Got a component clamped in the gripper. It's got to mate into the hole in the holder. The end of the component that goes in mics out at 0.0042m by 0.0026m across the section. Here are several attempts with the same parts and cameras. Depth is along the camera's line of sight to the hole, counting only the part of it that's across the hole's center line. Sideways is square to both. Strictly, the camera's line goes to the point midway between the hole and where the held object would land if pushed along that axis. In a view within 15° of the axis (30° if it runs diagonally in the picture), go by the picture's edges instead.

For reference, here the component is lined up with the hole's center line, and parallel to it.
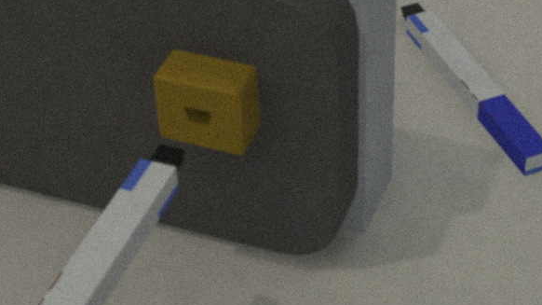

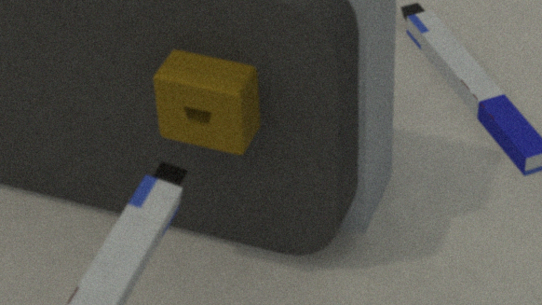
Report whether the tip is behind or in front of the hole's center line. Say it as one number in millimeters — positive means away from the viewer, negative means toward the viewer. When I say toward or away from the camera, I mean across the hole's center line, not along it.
0.5
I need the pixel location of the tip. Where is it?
[174, 171]
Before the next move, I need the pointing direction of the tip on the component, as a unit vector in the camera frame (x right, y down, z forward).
[0.25, -0.56, 0.79]

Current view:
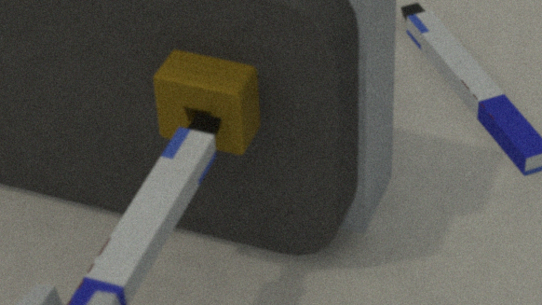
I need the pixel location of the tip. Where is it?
[210, 121]
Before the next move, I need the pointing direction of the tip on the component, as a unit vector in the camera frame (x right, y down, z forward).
[0.31, -0.62, 0.72]

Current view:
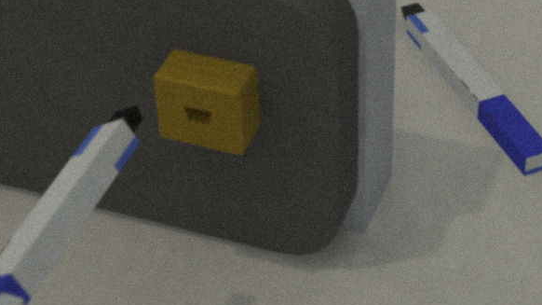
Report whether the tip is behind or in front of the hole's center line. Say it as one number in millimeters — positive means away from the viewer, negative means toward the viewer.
-3.9
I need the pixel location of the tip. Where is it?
[131, 113]
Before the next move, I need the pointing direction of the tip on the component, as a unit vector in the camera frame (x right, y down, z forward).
[0.31, -0.59, 0.74]

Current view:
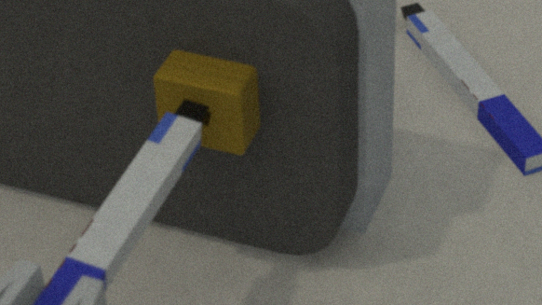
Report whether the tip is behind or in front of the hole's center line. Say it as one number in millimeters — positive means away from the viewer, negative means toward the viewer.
-1.6
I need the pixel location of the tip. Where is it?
[197, 108]
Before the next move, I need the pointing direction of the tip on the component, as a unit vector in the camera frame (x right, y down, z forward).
[0.32, -0.60, 0.73]

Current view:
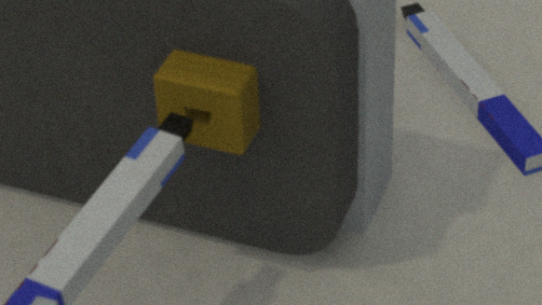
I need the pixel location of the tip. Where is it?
[184, 120]
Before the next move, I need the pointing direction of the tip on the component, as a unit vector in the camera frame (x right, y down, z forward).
[0.43, -0.63, 0.64]

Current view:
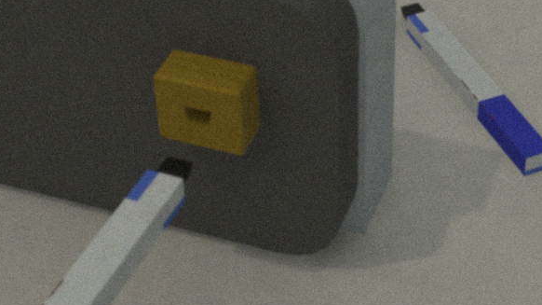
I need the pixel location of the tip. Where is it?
[181, 165]
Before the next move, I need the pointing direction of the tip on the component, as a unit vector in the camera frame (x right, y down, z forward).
[0.35, -0.56, 0.75]

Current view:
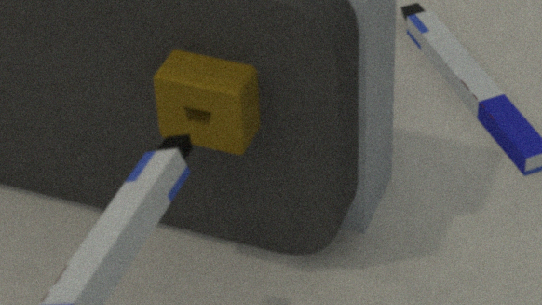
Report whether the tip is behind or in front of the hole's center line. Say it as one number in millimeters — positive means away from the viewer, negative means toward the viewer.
-3.1
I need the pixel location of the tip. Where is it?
[182, 141]
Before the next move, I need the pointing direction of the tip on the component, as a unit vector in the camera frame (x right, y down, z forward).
[0.32, -0.59, 0.74]
